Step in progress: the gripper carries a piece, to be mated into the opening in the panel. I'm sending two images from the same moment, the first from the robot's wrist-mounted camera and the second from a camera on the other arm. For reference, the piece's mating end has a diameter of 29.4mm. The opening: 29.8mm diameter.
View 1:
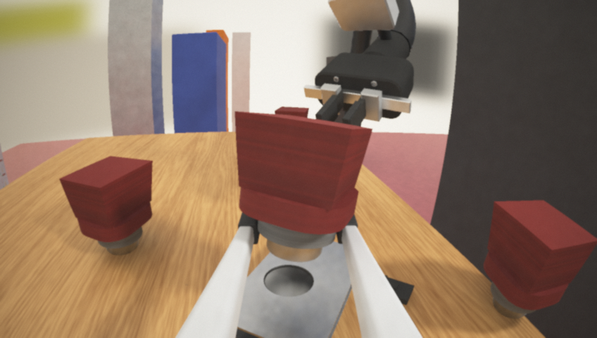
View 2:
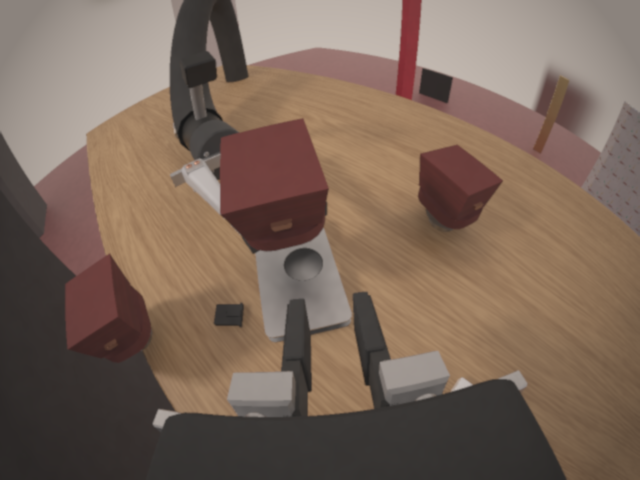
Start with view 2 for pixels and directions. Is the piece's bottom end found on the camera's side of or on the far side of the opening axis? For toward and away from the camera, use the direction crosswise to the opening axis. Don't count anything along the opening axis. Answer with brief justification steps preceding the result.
View 2: tip at (286, 228), opening at (303, 263)
View 1: tip at (293, 248), opening at (288, 279)
Let g be the gap along the axis, d the offset away from view 2's camera, and s the offset to the right in view 2
s ≈ -7.2 mm
In view 2 it looks 26.6 mm out along the axis: 0.57 g + 0.82 d + 0.03 s = 26.6
In view 1 it looks 16.4 mm out along the axis: 0.76 g - 0.59 d + 0.27 s = 16.4
Solving: g = 32.2 mm, d = 10.3 mm
Answer: Far side

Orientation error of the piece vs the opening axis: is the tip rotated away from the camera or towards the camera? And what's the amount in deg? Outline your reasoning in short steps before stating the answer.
If it were straight, the piece would be seen about 43° from end-on
It's seen about 34° from end-on
Its top leans 43 - 34 = 9° towards the camera, so its tip points away from the camera
Answer: 9° away

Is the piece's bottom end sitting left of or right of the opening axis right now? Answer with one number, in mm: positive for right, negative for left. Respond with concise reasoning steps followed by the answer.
Tip at (286, 228), opening at (303, 263)
Gap along the axis ≈ 32.2 mm
Pushed straight in, it lands at (292, 254)
Its miss has a component of 9.1 px left
Scale that way ≈ 1.26 px/mm
Offset = 9.1 / 1.26 = 7.2 mm
Answer: -7.2

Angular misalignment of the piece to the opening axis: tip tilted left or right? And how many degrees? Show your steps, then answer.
Tip at (286, 228)
50 mm back along its center line: (272, 180)
If it were straight, that would be at (275, 170)
The difference has a component of 3.7 px left
At about 1.77 px/mm, that's 3.7 / 1.77 = 2.1 mm
Its top leans asin(2.1 / 50) = 2° that way, so its tip points right
Answer: 2° right
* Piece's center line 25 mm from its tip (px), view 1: (300, 204)
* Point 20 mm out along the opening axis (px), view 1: (289, 254)
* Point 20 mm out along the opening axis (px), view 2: (300, 247)
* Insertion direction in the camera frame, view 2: [0.04, 0.63, 0.77]
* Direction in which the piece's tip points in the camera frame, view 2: [0.05, 0.49, 0.87]
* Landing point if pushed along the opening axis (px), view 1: (292, 293)

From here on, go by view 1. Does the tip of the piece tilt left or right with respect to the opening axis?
Left
